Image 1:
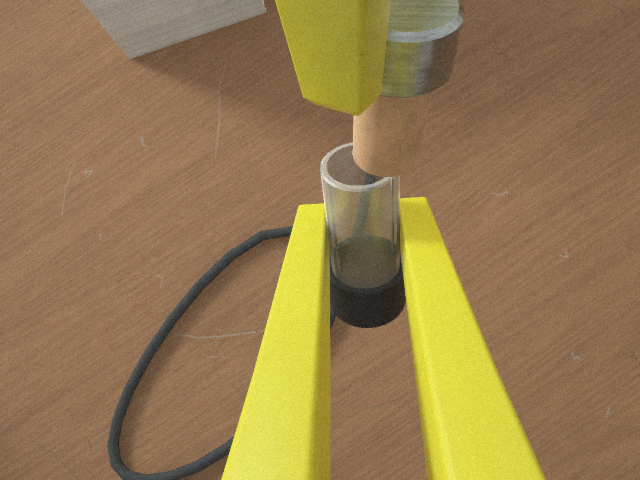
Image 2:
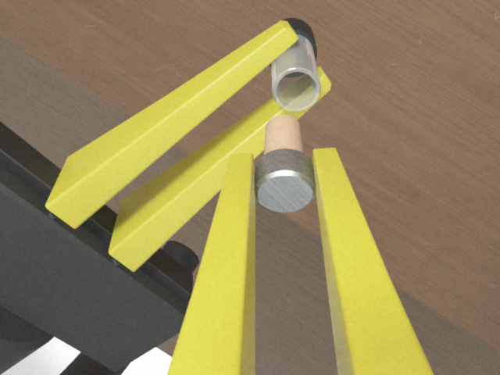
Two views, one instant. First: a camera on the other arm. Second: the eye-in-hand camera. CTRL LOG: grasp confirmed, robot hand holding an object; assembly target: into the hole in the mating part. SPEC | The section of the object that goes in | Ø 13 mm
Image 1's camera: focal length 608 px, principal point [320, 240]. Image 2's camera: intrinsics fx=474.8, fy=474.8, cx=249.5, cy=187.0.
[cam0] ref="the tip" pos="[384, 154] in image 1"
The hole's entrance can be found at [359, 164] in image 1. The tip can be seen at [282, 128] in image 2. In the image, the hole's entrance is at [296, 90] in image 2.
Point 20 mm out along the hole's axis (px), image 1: [354, 78]
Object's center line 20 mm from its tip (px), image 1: [396, 61]
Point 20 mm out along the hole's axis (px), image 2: [300, 121]
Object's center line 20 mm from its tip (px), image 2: [284, 170]
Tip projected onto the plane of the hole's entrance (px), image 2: [282, 115]
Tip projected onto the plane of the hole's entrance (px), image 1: [385, 192]
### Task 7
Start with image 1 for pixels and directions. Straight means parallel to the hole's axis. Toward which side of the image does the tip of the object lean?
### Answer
Left
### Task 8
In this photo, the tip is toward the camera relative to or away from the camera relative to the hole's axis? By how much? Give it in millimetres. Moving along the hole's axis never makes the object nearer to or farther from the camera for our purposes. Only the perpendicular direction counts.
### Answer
9.3 mm toward
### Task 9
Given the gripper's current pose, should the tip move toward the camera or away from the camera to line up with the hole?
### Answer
Away
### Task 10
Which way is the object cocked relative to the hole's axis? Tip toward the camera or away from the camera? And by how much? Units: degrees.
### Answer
5 degrees away
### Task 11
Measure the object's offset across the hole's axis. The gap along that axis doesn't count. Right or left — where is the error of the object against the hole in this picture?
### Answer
Right
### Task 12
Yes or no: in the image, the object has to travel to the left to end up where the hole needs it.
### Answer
Yes
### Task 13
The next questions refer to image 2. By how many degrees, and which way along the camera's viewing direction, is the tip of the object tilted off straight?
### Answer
8° toward the camera
